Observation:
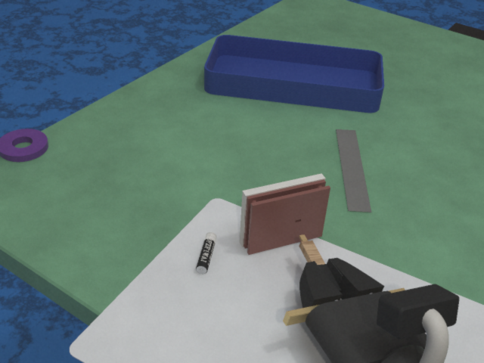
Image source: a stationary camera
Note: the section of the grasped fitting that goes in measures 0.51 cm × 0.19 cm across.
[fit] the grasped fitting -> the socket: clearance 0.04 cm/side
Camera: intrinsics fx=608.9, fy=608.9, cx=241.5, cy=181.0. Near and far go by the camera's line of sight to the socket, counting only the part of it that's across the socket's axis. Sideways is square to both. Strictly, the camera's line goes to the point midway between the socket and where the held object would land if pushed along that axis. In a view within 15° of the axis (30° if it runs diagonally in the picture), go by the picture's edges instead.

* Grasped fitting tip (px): (301, 235)
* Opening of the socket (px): (298, 220)
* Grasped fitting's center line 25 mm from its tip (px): (313, 257)
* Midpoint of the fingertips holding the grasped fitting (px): (318, 266)
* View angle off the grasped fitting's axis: 56°
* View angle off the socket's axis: 50°
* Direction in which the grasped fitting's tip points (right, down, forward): [-0.33, -0.68, 0.66]
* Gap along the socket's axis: 19.0 mm
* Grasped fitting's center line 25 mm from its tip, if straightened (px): (314, 254)
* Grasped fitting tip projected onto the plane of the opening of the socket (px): (292, 221)

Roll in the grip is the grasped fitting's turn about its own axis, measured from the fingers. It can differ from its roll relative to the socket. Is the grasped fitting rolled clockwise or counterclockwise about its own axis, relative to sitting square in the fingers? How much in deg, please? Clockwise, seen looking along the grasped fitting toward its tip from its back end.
Can't tell exactly from this view: probably between 20° clockwise and 44° counterclockwise. A closer look or another angle would help.

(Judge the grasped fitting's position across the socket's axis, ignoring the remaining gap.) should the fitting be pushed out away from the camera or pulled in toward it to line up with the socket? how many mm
pushed out away from the camera, 3.3 mm

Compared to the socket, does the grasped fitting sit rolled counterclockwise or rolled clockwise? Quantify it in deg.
Can't tell exactly from this view: probably between 43° clockwise and 22° counterclockwise. A closer look or another angle would help.

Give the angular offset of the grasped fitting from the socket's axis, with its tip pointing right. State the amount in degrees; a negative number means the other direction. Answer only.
5

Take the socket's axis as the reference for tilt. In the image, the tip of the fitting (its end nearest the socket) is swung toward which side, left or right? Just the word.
right

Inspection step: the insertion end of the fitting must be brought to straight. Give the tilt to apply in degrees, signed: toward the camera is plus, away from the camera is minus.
-5°

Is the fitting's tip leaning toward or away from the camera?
It's leaning toward the camera.

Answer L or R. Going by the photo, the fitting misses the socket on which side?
L
